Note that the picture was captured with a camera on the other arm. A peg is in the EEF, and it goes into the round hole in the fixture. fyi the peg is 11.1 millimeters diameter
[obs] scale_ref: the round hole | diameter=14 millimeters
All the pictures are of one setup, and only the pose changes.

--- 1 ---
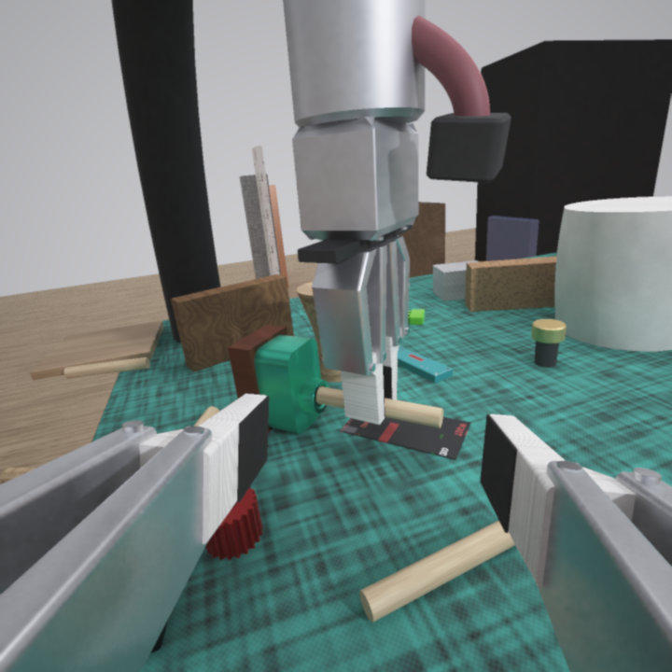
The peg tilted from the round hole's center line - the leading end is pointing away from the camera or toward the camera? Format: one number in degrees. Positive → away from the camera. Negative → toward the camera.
-2

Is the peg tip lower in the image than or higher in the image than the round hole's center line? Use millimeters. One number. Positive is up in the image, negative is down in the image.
0.9

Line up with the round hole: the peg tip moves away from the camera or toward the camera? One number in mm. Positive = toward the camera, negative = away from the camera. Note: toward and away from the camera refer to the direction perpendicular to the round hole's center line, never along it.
-5.0

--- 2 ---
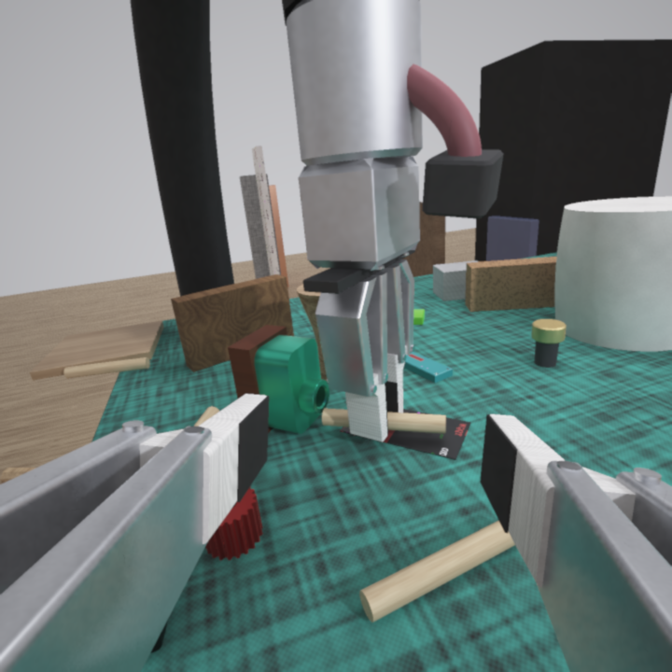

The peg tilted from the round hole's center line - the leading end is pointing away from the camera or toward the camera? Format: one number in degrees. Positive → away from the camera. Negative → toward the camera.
-11

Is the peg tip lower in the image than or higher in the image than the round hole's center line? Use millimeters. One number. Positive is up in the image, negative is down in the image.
-12.6

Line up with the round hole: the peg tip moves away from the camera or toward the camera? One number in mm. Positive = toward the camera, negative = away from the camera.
5.2

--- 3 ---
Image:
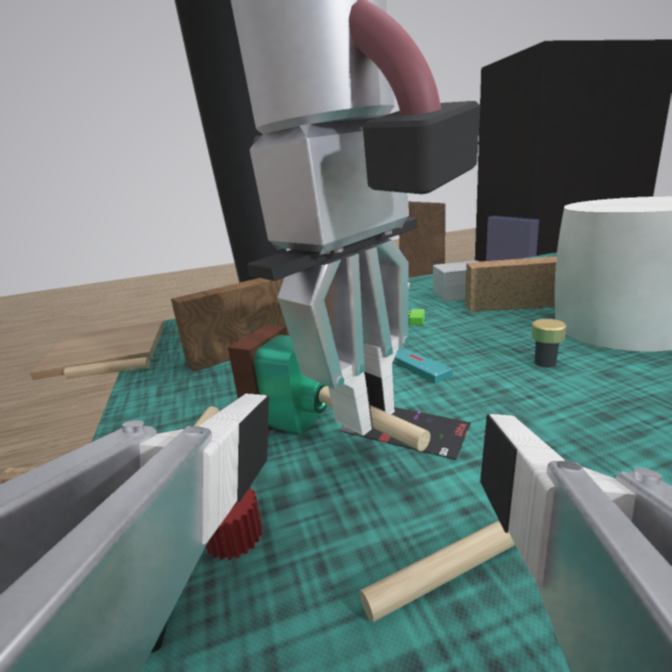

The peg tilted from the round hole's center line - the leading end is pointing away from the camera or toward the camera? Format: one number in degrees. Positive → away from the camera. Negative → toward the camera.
17

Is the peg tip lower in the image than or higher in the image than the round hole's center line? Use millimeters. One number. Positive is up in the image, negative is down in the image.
1.9

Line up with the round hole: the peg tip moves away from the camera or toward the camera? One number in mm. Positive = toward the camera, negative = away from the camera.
-1.6

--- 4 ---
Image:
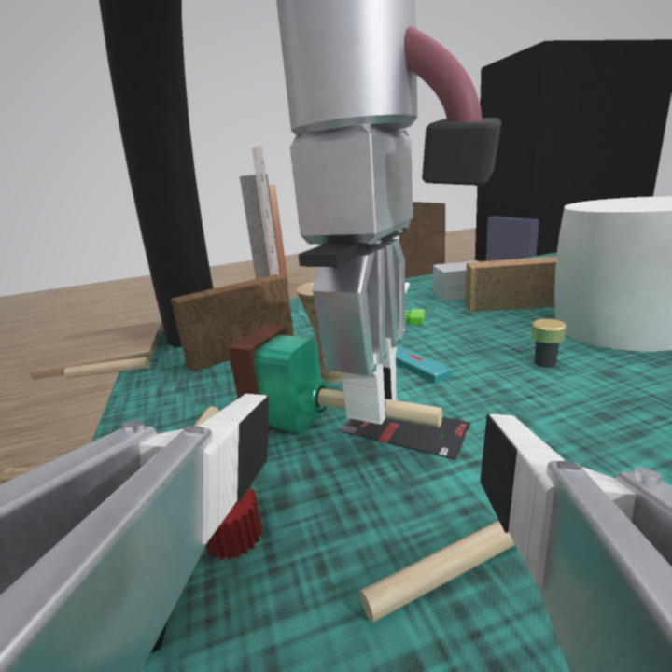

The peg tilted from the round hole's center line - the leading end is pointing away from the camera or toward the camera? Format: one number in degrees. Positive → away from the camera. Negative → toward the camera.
0

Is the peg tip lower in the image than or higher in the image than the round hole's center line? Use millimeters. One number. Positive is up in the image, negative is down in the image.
0.0

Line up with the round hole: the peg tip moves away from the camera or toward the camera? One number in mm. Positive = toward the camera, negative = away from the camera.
0.0

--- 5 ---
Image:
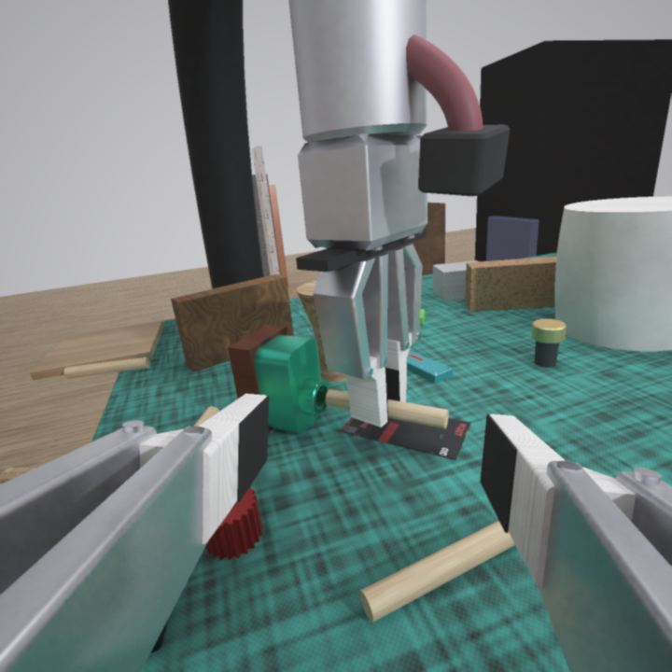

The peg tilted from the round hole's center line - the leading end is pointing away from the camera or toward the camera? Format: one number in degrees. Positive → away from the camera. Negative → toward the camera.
0

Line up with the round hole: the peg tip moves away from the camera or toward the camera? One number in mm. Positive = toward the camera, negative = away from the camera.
6.2

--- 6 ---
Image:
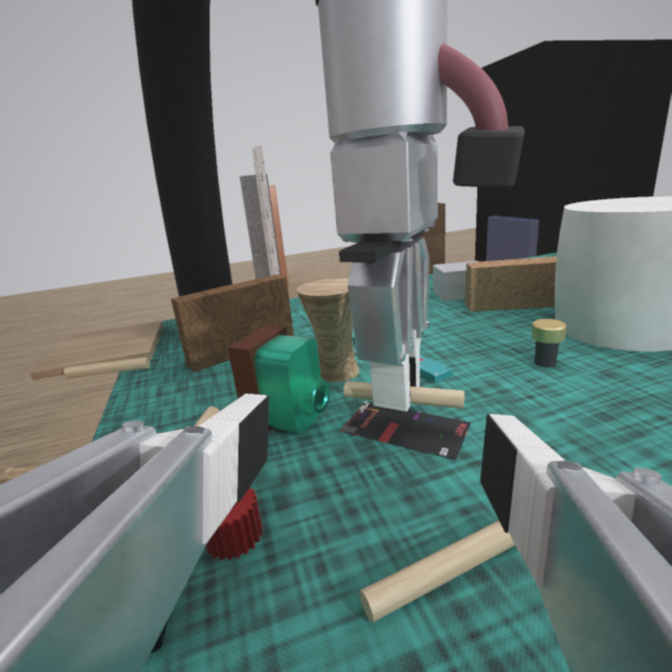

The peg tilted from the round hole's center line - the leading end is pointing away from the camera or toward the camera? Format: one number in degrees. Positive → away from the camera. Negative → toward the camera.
-6

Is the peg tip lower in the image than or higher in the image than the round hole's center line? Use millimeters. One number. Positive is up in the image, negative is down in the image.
7.8

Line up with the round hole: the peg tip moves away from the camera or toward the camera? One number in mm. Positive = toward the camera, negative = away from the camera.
18.3

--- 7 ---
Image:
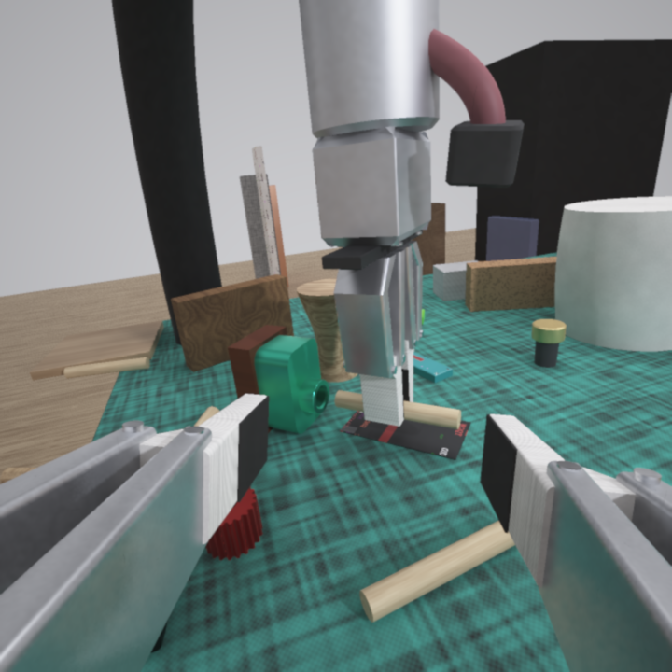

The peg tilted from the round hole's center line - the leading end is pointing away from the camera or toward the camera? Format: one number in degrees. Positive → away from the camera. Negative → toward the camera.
0

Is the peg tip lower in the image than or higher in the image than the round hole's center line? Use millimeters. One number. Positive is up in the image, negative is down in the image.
0.7

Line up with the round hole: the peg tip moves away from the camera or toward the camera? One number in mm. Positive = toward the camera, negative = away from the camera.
4.9

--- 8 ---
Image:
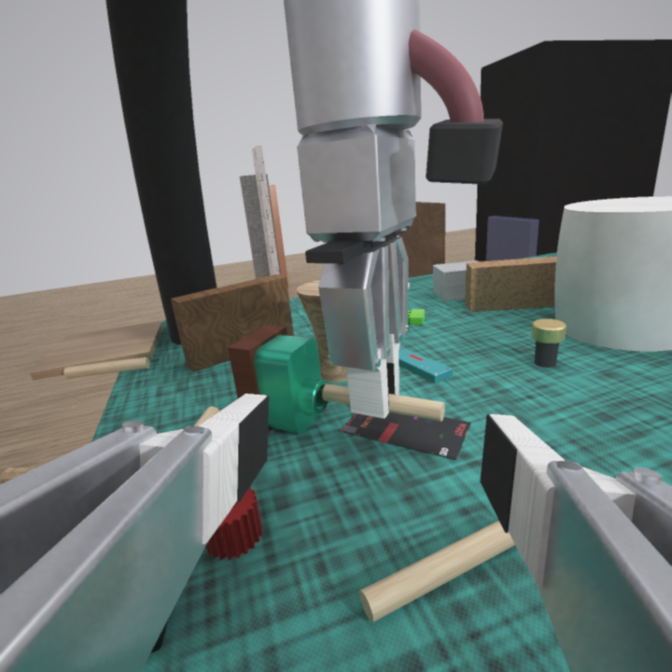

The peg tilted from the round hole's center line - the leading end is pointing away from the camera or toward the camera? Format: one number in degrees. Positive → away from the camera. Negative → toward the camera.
0

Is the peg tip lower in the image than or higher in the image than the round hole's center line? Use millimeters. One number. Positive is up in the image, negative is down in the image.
3.5

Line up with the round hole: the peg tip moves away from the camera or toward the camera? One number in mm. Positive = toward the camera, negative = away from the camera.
5.2
